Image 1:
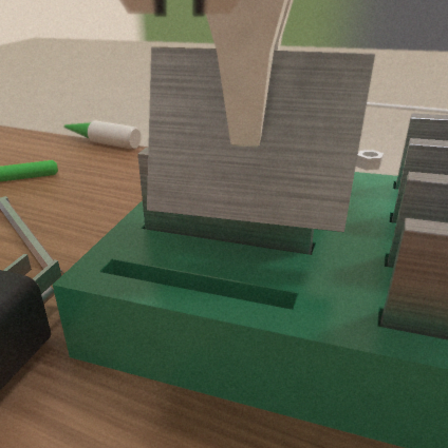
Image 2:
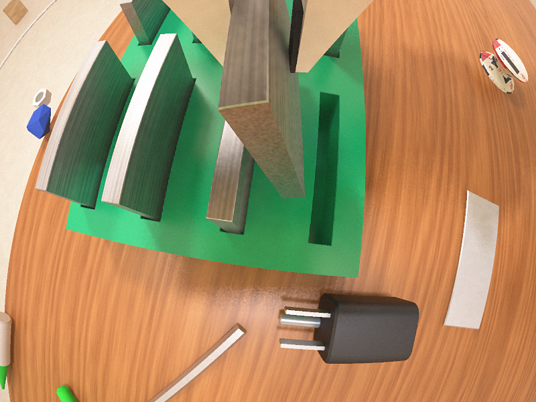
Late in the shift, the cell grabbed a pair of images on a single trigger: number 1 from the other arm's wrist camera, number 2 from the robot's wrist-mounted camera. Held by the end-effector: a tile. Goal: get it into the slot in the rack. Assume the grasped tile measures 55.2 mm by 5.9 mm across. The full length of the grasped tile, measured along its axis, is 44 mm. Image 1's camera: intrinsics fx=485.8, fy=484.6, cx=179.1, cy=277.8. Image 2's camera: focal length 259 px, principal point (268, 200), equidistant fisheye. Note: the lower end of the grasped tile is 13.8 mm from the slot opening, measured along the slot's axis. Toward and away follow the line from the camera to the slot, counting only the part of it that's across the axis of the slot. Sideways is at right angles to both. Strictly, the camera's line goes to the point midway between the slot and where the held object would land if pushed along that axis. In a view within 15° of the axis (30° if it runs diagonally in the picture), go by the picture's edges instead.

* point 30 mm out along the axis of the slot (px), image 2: (356, 118)
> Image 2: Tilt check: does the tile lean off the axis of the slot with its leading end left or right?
right
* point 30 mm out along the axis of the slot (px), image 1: (190, 182)
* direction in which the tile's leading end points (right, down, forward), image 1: [-0.05, 0.94, 0.35]
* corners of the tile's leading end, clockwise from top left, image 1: (146, 210), (152, 207), (342, 227), (344, 232)
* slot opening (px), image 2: (327, 160)
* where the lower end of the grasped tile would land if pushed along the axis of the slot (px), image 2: (286, 129)
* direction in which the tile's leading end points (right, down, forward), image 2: [0.22, 0.22, 0.95]
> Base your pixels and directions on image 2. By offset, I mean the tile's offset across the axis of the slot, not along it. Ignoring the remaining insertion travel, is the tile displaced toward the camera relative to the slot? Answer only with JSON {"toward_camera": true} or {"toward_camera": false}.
{"toward_camera": false}
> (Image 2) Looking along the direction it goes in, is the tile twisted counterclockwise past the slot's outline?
Yes.
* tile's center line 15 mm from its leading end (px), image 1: (247, 165)
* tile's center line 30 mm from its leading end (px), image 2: (269, 35)
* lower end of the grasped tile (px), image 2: (290, 109)
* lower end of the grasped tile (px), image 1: (242, 219)
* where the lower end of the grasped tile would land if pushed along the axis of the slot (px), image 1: (241, 260)
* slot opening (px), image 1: (194, 281)
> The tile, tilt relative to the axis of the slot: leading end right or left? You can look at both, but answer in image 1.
left
